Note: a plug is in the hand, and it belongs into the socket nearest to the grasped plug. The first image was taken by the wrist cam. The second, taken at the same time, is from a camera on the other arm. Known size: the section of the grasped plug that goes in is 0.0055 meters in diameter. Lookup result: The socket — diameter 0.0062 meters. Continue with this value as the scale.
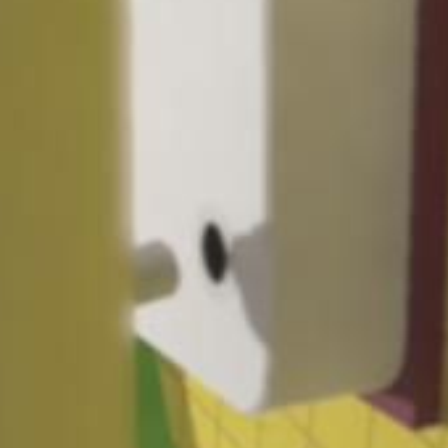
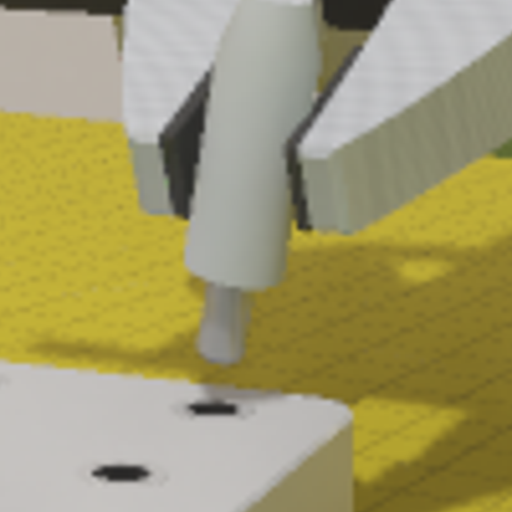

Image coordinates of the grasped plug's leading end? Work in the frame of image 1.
(173, 264)
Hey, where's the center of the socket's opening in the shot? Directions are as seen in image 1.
(214, 253)
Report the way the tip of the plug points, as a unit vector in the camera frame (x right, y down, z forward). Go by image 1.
[0.93, -0.30, 0.21]
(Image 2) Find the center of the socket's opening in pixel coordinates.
(212, 409)
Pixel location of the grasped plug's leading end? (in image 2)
(219, 357)
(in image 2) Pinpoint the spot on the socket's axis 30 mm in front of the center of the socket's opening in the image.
(213, 147)
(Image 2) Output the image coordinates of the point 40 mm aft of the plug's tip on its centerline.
(273, 25)
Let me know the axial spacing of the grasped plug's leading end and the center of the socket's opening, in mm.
5.4 mm
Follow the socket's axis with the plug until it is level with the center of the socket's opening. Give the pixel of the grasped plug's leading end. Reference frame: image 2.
(219, 404)
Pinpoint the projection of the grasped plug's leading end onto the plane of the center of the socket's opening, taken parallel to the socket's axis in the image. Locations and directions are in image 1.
(225, 257)
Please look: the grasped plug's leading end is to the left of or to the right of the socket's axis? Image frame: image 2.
right
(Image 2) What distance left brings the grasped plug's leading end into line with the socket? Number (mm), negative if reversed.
0.7
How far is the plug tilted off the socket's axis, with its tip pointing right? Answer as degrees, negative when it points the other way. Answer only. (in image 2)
-8
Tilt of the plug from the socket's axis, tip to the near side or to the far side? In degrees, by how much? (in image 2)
far side, 10°
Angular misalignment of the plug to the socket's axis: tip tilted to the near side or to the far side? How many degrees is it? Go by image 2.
far side, 10°
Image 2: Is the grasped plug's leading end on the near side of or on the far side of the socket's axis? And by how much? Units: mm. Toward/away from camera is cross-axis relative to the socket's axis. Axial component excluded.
far side, 2.3 mm
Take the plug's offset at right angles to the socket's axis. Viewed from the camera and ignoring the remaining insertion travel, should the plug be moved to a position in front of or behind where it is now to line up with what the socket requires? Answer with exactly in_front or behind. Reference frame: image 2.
in_front
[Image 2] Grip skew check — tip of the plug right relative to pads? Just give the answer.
no
